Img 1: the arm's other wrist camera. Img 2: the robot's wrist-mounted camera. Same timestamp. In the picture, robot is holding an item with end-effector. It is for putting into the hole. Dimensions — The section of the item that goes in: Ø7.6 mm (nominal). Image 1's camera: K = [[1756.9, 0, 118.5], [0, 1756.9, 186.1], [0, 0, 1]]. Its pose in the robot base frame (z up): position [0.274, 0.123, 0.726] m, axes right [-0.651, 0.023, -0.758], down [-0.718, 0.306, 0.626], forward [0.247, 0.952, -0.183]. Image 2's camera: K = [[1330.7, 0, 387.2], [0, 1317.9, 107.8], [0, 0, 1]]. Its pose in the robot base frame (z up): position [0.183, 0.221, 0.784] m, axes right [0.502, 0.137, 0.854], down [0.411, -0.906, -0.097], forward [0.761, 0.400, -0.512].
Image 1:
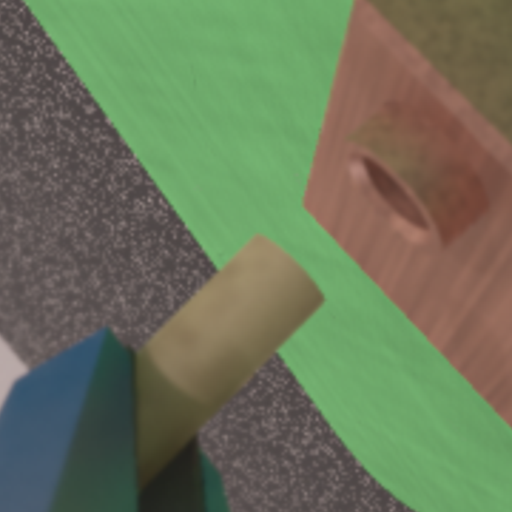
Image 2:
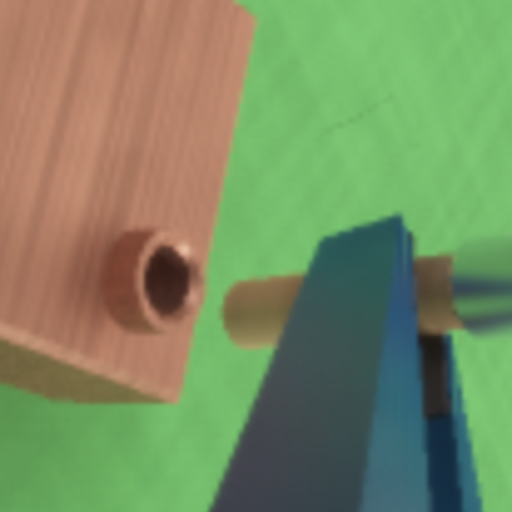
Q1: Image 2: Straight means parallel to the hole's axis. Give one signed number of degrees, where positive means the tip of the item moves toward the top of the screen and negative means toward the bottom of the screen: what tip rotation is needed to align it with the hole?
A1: 4

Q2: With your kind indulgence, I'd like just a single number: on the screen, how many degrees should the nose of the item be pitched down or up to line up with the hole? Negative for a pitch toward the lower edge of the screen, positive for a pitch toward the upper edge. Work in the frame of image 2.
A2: +4°

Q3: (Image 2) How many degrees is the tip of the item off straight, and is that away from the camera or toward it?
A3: 3°, away from the camera

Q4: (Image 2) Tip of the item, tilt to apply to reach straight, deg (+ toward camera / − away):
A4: 3°

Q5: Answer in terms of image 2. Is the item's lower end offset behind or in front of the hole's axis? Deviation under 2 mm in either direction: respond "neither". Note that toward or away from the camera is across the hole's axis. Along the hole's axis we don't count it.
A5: neither

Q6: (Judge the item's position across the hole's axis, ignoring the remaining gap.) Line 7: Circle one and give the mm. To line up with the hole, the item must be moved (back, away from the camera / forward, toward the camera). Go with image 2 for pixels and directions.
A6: Back, away from the camera, 1 mm
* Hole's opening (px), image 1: (388, 198)
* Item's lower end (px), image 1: (289, 268)
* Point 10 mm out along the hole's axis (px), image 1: (298, 276)
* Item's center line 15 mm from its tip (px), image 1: (155, 404)
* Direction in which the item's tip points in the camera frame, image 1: [0.71, -0.69, 0.15]
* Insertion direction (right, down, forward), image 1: [0.76, -0.63, 0.18]
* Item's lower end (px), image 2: (245, 314)
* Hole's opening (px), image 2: (173, 280)
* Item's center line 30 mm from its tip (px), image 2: (481, 288)
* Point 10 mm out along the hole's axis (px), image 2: (242, 277)
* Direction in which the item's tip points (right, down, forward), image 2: [-0.82, 0.17, 0.55]
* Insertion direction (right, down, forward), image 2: [-0.85, 0.10, 0.51]
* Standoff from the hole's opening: 11 mm
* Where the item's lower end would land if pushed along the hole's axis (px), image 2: (167, 316)
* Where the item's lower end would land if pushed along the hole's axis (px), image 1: (392, 180)
